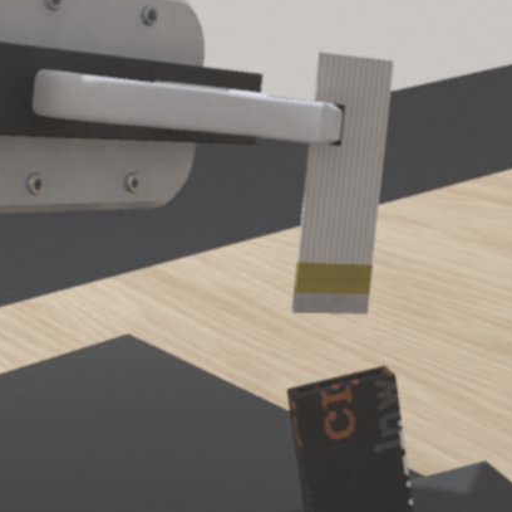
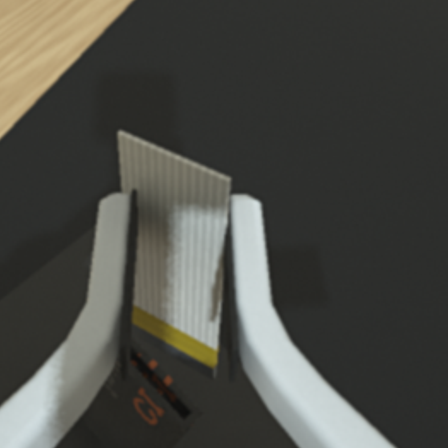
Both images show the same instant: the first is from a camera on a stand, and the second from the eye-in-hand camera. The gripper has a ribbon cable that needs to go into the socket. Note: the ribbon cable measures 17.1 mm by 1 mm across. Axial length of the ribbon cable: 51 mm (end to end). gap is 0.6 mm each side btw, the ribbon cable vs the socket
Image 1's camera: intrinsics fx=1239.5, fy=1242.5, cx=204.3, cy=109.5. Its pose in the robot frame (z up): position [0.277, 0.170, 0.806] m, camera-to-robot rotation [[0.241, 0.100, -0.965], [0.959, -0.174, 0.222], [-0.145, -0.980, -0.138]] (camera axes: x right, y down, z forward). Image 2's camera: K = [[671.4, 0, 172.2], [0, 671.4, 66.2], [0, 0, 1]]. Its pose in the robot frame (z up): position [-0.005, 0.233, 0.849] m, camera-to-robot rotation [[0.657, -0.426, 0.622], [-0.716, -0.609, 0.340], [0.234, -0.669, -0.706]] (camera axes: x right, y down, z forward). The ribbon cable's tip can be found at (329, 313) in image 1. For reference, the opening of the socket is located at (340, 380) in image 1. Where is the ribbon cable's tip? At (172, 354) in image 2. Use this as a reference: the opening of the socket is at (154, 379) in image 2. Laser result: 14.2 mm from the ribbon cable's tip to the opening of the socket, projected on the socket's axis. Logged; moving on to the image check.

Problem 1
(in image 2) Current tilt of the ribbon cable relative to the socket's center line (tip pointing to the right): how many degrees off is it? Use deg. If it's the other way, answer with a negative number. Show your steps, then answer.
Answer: Tip at (172, 354)
50 mm back along its center line: (172, 161)
If it were straight, that would be at (264, 210)
The difference has a component of 86.2 px to the left
At about 7.4 px/mm, that's 86.2 / 7.4 = 11.6 mm
Its upper end leans asin(11.6 / 50) = 13° that way, so its tip points to the right
Answer: +13
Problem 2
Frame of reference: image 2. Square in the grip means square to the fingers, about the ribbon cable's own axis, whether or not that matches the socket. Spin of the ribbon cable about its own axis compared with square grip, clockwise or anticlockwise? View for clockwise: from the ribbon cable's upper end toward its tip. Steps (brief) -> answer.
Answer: Across its tip, its midline runs from (133, 331) to (214, 377)
Square in the fingers, that would run from (125, 353) to (219, 354)
So it's rolled about 30° clockwise
Answer: Clockwise
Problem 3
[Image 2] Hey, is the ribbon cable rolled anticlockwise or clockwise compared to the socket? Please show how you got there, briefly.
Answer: Across its tip, its midline runs from (133, 331) to (214, 377)
Matched to the socket, that would run from (138, 325) to (209, 385)
So it's rolled about 11° anticlockwise
Answer: Anticlockwise
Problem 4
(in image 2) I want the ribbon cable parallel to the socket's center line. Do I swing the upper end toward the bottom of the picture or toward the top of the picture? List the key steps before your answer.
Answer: Tip at (172, 354)
50 mm back along its center line: (172, 161)
If it were straight, that would be at (264, 210)
The difference has a component of 45.2 px toward the top of the picture
At about 6.47 px/mm, that's 45.2 / 6.47 = 7.0 mm
Its upper end leans asin(7.0 / 50) = 8° that way, so its tip points toward the bottom of the picture
Answer: Down
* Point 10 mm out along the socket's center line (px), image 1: (334, 332)
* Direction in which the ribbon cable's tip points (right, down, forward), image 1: [-0.10, 0.99, 0.02]
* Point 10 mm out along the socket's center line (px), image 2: (166, 361)
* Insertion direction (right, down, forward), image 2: [-0.23, 0.67, 0.71]
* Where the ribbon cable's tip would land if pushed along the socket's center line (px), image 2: (155, 380)
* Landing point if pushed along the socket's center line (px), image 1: (339, 380)
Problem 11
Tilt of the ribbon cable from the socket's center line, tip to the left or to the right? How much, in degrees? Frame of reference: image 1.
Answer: 14° left
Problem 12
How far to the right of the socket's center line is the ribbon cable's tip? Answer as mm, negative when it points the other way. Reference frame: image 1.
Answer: -0.3
